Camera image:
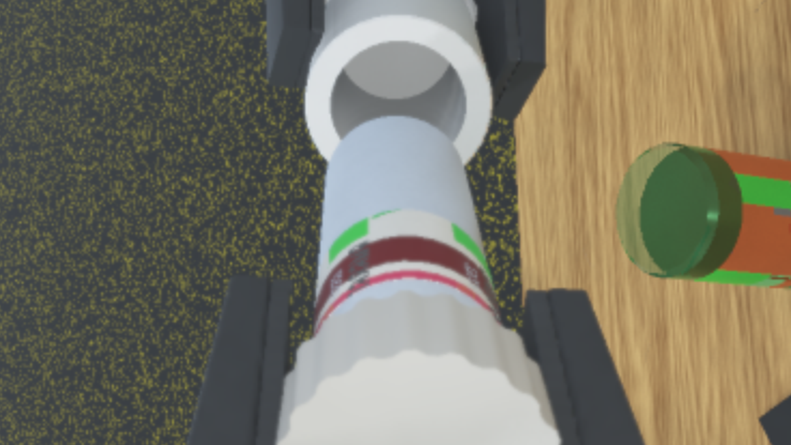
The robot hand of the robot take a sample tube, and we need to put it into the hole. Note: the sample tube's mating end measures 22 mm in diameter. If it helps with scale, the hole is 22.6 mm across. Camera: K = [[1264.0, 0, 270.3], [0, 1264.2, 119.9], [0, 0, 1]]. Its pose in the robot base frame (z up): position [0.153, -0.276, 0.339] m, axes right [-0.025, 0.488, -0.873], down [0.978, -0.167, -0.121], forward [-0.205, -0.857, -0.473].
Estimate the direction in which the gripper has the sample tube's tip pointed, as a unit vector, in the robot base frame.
[-0.48, -0.74, -0.48]
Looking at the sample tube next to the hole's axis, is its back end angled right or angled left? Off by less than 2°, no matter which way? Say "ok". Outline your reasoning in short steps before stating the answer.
Tip at [395, 180]
50 mm back along its center line: [405, 317]
If it were straight, that would be at [399, 334]
The difference has a component of 6.5 px right
At about 8.28 px/mm, that's 6.5 / 8.28 = 0.8 mm
Its back end leans asin(0.8 / 50) = 1° that way, so its tip points left
So: ok
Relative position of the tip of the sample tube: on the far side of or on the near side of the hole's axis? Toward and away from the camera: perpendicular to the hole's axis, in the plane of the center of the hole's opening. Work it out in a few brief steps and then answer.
Tip at [395, 180], hole at [397, 106]
Gap along the axis ≈ 12.2 mm
Pushed straight in, it lands at [394, 153]
Its miss has a component of 47.2 px to the far side
Scale that way ≈ 5.64 px/mm
Offset = 47.2 / 5.64 = 8.4 mm
So: far side
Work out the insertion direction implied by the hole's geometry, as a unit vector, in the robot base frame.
[-0.52, -0.71, -0.48]
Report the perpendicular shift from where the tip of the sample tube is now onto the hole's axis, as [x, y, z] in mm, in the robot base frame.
[-7.2, 3.9, 2.0]
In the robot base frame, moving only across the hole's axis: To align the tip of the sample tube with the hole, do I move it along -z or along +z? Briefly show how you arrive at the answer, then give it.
Move right ≈ 0.9 mm, along [-0.04, 0.58, -0.82]
Move to the far side ≈ -8.4 mm, along [0.86, -0.40, -0.33]
z: 0.9 × -0.82 + -8.4 × -0.33 = 2.0 mm
So: +z
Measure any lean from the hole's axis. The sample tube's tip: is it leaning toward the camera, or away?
away
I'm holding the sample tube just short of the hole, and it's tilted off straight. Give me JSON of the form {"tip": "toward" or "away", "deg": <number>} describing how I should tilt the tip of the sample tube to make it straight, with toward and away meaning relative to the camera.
{"tip": "toward", "deg": 3}
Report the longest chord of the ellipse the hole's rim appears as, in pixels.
137
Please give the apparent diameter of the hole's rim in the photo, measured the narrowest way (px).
128
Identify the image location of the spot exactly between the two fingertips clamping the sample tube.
[403, 342]
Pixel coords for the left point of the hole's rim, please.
[330, 108]
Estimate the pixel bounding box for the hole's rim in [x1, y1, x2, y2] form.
[330, 40, 466, 169]
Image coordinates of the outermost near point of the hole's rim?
[395, 40]
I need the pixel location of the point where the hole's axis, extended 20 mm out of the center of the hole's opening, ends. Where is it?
[399, 148]
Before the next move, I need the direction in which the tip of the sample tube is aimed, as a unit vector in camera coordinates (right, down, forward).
[0.07, -0.29, 0.96]
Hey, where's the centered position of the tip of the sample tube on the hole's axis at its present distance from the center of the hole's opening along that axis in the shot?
[398, 130]
